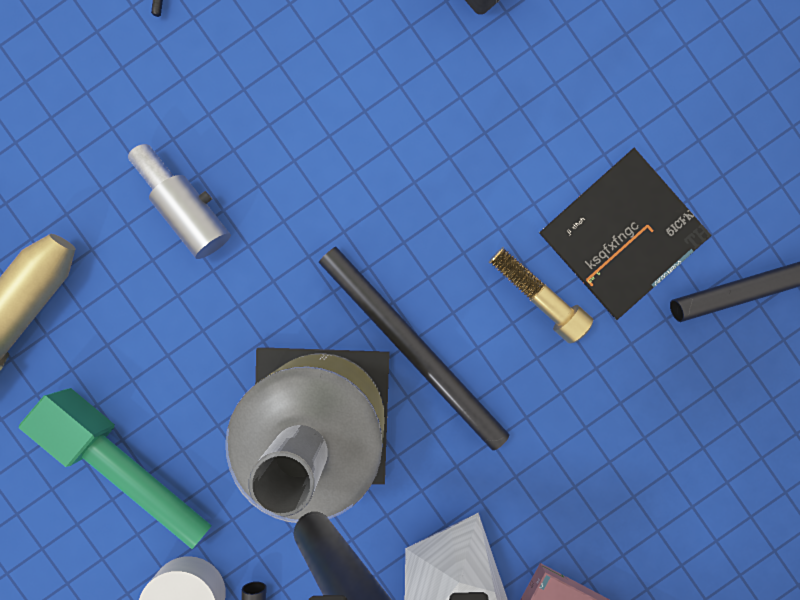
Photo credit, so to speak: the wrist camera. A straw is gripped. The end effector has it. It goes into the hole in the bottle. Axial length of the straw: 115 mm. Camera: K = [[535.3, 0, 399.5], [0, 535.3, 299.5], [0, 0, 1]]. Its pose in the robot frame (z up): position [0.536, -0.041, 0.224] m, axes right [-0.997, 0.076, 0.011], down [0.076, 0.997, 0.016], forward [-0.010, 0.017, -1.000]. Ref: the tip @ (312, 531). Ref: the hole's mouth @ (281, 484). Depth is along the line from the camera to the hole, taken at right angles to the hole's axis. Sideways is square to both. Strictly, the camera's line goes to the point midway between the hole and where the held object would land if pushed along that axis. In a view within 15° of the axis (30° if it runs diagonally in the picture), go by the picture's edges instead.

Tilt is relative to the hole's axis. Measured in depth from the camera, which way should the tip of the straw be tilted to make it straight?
Toward the camera

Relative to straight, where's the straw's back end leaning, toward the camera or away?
It's leaning toward the camera.

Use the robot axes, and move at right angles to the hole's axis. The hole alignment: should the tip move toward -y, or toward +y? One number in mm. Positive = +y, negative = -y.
-12.2

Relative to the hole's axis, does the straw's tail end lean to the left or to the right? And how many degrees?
right, 16 deg

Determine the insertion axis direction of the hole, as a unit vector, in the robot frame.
[0.00, 0.00, -1.00]

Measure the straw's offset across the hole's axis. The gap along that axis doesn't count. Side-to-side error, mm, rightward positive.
13.8 mm

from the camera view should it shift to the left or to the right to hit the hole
to the left

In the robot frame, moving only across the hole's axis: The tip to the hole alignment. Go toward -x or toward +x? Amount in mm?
+x, 9.0 mm

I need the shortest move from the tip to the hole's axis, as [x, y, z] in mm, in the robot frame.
[9.0, -12.2, 0.0]

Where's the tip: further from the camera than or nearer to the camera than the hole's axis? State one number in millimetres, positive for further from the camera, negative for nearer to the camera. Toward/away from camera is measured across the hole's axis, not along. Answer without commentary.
6.4
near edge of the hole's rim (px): (293, 458)
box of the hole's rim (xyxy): [252, 456, 309, 513]
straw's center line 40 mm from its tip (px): (350, 590)
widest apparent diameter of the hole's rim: 58 px
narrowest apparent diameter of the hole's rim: 57 px
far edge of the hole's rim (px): (269, 510)
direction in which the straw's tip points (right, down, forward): [-0.35, 0.09, 0.93]
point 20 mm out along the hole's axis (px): (264, 512)
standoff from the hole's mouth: 5.1 mm
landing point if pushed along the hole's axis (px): (315, 523)
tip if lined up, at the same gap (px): (277, 491)
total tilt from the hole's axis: 21 deg
